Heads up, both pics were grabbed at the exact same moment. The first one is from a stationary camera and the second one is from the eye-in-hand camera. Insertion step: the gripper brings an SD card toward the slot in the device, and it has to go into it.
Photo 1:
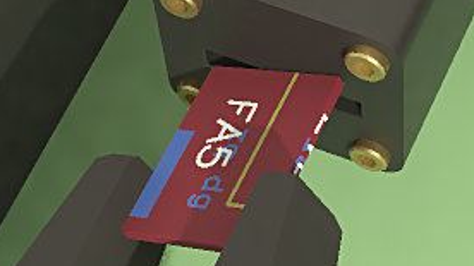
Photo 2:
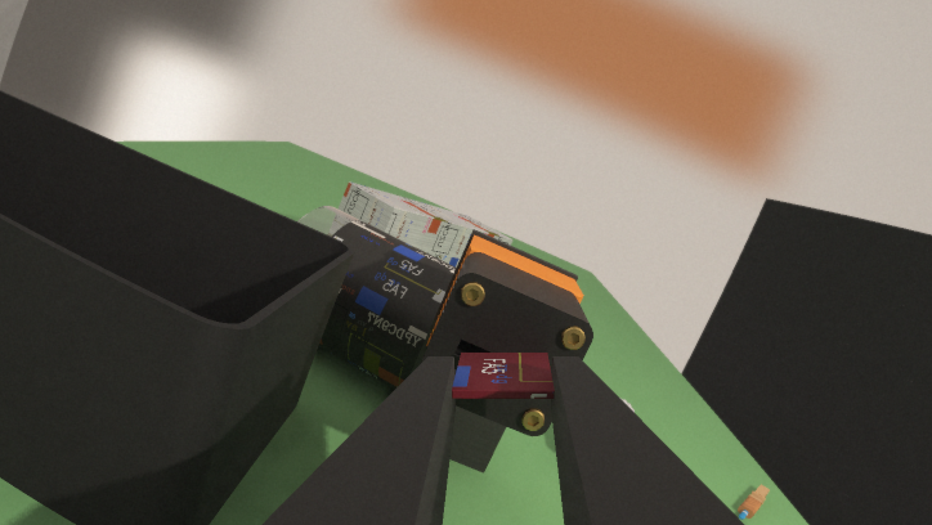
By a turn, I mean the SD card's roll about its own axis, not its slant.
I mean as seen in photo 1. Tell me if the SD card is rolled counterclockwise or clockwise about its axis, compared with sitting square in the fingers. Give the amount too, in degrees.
0°
